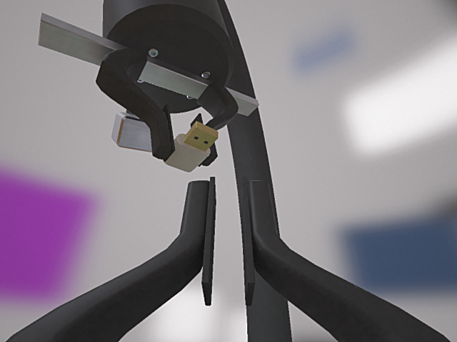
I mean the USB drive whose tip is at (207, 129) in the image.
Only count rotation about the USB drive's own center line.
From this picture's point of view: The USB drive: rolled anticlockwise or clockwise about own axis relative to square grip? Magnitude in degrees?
clockwise, 14°
